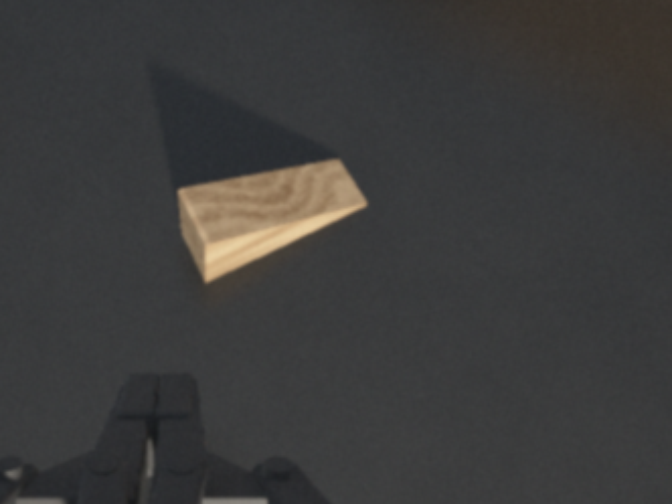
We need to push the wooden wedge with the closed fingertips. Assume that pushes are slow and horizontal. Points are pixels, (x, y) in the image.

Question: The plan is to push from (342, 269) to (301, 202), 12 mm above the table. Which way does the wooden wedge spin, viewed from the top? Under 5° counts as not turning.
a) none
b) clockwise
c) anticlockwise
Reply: c
